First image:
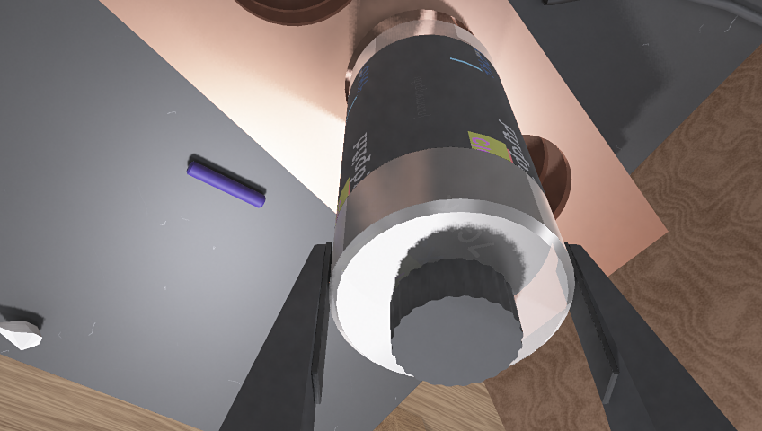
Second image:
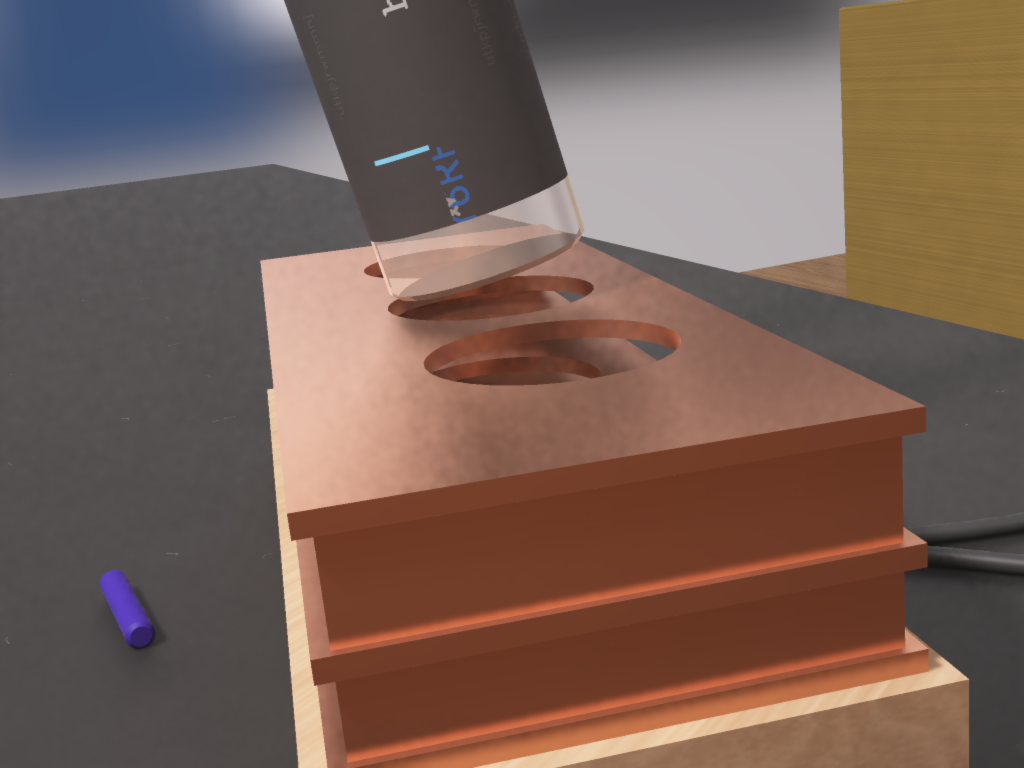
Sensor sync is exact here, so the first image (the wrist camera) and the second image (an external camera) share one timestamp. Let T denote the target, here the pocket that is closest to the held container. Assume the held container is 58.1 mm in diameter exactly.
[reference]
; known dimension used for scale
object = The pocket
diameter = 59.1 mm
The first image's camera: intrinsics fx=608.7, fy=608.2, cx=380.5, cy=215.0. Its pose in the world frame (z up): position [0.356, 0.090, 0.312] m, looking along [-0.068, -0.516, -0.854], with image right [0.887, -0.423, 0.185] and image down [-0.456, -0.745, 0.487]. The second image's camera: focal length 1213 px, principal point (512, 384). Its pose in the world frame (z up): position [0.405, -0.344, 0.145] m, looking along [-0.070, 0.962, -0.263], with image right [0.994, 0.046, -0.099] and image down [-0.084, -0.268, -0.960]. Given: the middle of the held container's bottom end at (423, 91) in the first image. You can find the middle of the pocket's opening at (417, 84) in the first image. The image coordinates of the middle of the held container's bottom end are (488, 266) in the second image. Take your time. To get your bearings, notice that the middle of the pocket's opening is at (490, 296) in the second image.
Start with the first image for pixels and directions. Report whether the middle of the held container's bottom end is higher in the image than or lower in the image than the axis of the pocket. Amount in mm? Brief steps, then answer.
Leading end at (423, 91), pocket at (417, 84)
Gap along the axis ≈ 8.8 mm
Pushed straight in, it lands at (417, 84)
Its miss has a component of 0.2 px toward the top of the picture
Scale that way ≈ 2.4 px/mm
Offset = 0.2 / 2.4 = 0.1 mm
So: higher, 0.1 mm

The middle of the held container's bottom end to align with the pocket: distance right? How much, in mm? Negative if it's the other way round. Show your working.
Leading end at (423, 91), pocket at (417, 84)
Gap along the axis ≈ 8.8 mm
Pushed straight in, it lands at (417, 84)
Its miss has a component of 0.8 px right
Scale that way ≈ 2.4 px/mm
Offset = 0.8 / 2.4 = 0.3 mm
So: -0.3

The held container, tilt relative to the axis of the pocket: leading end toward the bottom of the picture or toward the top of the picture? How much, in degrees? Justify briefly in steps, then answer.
Leading end at (423, 91)
50 mm back along its center line: (431, 155)
If it were straight, that would be at (460, 139)
The difference has a component of 15.6 px toward the bottom of the picture
At about 2.85 px/mm, that's 15.6 / 2.85 = 5.5 mm
Its back end leans asin(5.5 / 50) = 6° that way, so its leading end points toward the top of the picture
So: up, 6 degrees
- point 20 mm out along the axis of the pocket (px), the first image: (429, 100)
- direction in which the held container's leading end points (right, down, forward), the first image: [0.00, -0.59, 0.81]
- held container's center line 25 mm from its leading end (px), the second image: (460, 181)
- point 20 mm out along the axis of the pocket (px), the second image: (483, 226)
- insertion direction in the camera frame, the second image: [0.10, 0.96, 0.26]
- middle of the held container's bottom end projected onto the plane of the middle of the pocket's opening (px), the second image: (491, 296)

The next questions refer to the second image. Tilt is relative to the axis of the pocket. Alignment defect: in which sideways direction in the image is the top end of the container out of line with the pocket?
Left

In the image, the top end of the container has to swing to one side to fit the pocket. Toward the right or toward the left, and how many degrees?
Toward the right, 12°
